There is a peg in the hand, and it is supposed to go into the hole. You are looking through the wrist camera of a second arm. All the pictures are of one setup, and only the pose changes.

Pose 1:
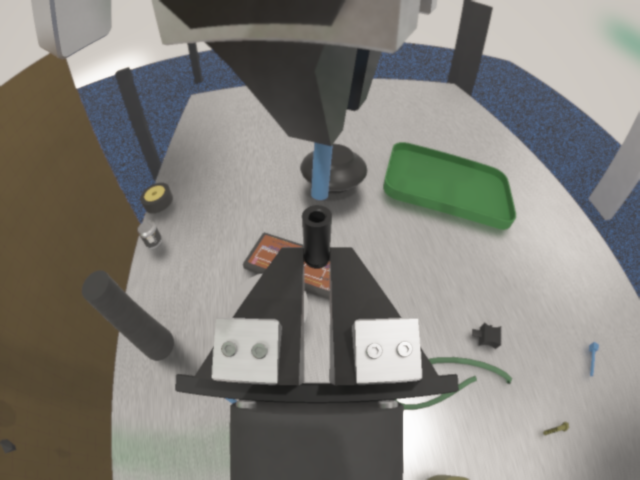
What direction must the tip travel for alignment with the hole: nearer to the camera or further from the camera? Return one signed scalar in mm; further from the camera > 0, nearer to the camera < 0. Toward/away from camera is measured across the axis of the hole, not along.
1
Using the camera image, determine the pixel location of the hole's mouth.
[316, 215]
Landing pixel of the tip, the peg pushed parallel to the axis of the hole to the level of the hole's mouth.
[319, 217]
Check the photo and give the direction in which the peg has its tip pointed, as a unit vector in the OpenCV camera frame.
[-0.05, 0.70, 0.71]

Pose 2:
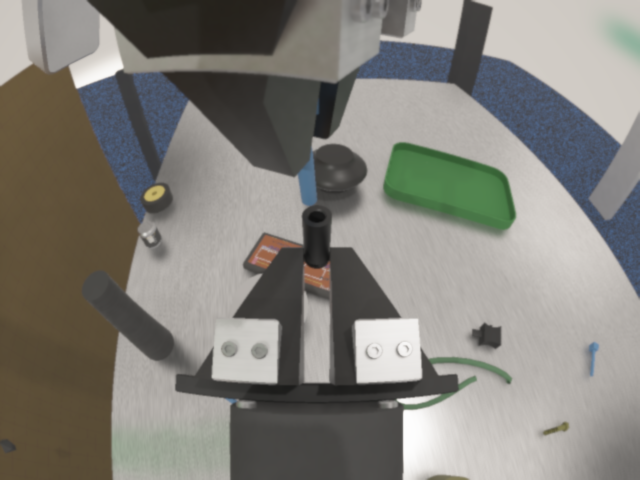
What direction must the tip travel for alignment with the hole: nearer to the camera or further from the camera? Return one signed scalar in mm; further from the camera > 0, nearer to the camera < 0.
-2
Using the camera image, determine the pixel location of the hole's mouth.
[316, 215]
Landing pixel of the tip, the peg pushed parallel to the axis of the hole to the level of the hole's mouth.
[309, 210]
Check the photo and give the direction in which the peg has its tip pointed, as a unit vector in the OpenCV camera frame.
[0.06, 0.54, 0.84]

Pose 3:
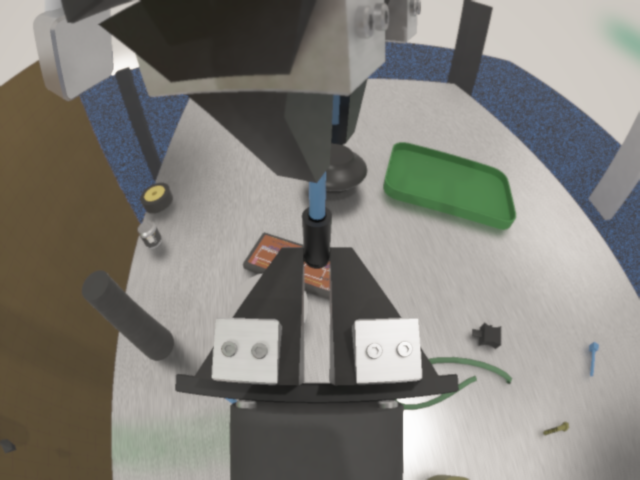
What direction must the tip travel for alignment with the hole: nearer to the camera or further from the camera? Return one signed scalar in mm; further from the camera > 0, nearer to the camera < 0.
0
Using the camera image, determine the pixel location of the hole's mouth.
[316, 215]
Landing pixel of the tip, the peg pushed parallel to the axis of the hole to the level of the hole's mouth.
[317, 215]
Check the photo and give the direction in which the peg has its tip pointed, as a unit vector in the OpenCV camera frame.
[0.00, 0.63, 0.78]

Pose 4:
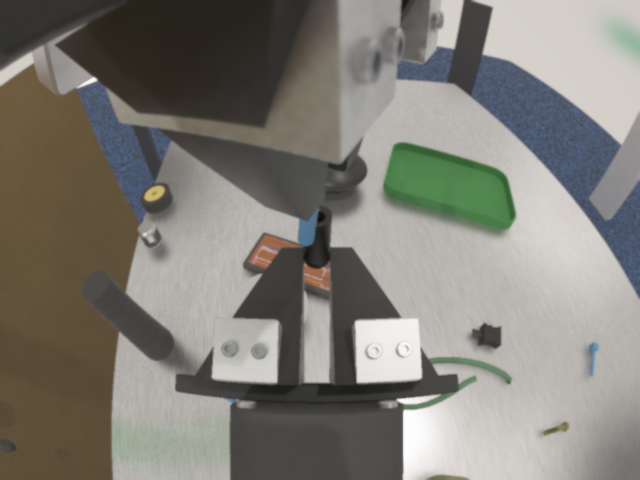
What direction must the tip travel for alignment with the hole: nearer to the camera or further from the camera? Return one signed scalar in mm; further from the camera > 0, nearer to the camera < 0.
10
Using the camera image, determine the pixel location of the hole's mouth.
[316, 215]
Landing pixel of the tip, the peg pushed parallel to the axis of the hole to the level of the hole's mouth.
[305, 240]
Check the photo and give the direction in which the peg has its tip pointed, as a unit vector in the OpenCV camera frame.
[-0.10, 0.60, 0.80]

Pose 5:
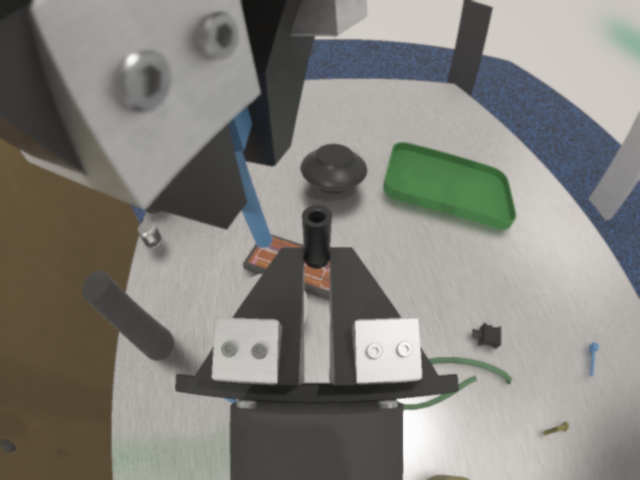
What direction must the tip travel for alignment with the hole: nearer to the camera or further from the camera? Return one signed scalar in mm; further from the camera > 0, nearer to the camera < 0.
12
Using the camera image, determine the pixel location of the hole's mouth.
[316, 215]
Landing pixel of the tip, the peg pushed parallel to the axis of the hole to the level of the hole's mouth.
[266, 250]
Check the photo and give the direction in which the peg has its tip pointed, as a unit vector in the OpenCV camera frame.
[0.09, 0.58, 0.81]

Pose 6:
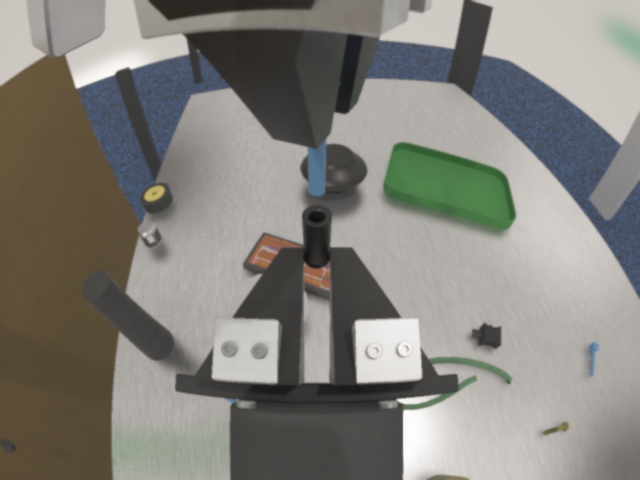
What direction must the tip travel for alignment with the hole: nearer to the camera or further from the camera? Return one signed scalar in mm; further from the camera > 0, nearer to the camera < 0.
0
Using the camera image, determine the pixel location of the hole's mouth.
[316, 215]
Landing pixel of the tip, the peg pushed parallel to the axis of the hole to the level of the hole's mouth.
[316, 215]
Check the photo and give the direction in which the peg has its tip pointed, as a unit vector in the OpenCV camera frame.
[0.00, 0.63, 0.78]
